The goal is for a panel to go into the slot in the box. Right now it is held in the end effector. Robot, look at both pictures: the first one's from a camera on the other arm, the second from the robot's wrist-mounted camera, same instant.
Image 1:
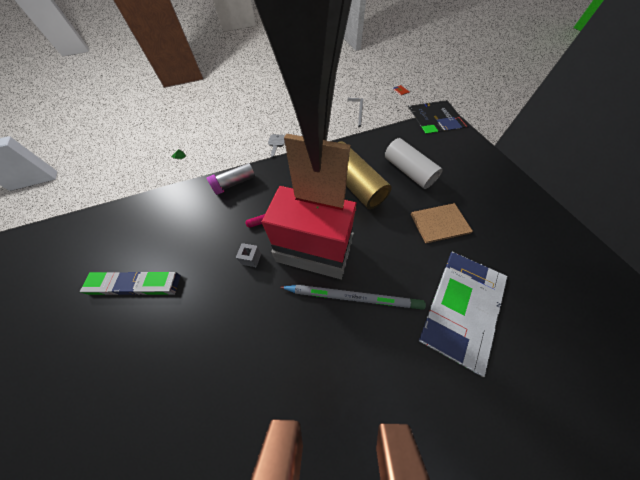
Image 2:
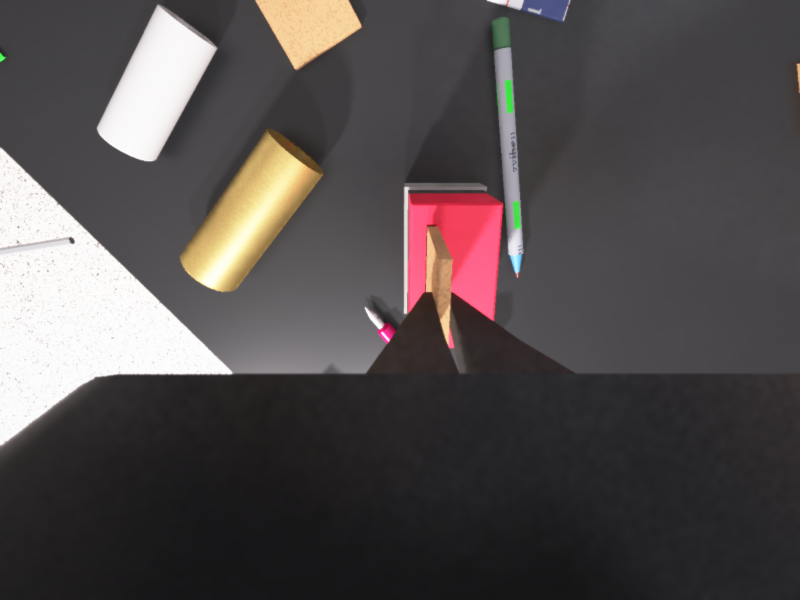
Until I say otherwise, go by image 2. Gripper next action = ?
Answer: It's lined up and straight, so guide it straight in.
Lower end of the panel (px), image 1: (319, 200)
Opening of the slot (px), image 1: (319, 202)
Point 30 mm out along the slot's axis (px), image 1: (318, 176)
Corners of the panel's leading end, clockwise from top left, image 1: (296, 193), (344, 203), (342, 208), (294, 197)
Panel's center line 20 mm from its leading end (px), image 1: (318, 183)
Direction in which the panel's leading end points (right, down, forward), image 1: [0.01, 0.47, 0.88]
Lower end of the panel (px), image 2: (431, 272)
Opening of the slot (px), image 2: (430, 270)
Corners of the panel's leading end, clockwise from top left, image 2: (427, 226), (437, 226), (435, 314), (425, 314)
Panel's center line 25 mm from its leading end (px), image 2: (435, 289)
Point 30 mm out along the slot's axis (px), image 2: (435, 291)
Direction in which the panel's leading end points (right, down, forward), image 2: [0.00, -0.34, 0.94]
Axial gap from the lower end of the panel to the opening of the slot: 2.9 mm
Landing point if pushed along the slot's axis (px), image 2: (431, 270)
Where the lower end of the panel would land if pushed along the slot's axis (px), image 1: (319, 202)
